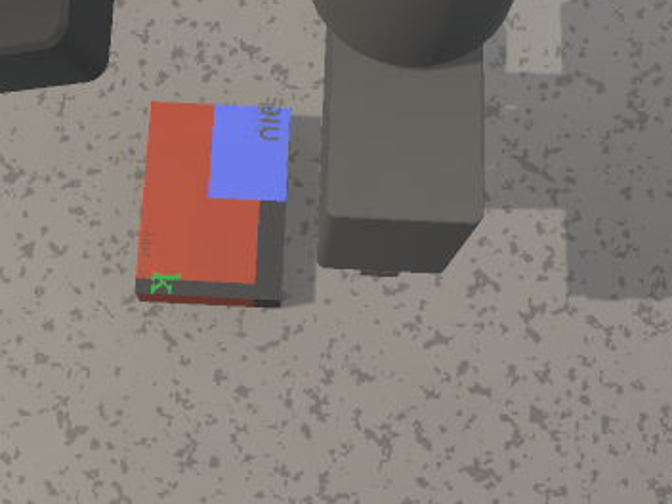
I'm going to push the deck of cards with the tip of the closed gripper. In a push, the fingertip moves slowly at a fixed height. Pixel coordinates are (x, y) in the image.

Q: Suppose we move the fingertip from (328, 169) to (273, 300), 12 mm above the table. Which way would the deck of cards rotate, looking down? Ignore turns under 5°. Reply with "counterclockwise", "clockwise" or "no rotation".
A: clockwise

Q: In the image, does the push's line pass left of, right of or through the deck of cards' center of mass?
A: Right of it
